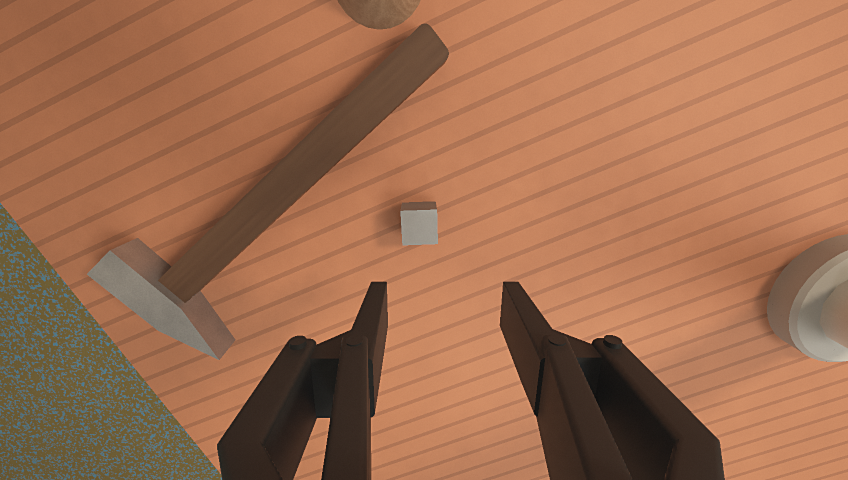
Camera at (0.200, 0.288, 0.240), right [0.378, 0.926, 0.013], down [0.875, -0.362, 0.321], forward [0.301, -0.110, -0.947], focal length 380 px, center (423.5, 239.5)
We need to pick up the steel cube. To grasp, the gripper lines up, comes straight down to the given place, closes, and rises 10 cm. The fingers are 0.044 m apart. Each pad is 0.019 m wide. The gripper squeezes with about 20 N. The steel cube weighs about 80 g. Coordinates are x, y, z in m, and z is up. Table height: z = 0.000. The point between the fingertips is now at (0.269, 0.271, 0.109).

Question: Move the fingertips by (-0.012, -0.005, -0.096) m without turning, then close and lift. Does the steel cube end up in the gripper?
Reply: Yes.

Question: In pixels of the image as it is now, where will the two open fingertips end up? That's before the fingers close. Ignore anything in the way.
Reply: (383, 215) and (454, 216)

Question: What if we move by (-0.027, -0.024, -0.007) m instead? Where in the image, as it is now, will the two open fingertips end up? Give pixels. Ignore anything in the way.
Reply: (303, 259) and (416, 259)

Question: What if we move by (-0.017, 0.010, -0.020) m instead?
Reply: (396, 238) and (501, 238)
